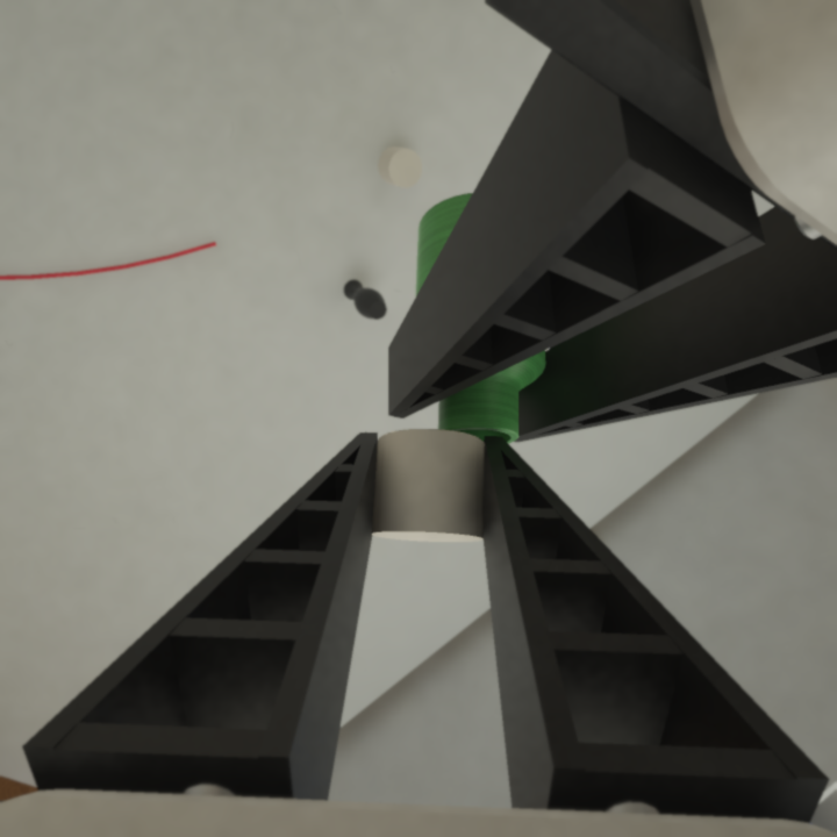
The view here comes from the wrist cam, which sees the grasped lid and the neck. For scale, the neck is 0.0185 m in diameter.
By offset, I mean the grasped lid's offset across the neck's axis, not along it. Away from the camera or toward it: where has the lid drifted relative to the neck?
Toward it

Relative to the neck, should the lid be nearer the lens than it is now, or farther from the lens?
Farther

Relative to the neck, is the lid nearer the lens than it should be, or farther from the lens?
Nearer

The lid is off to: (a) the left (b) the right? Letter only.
a

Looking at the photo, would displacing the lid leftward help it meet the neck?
No
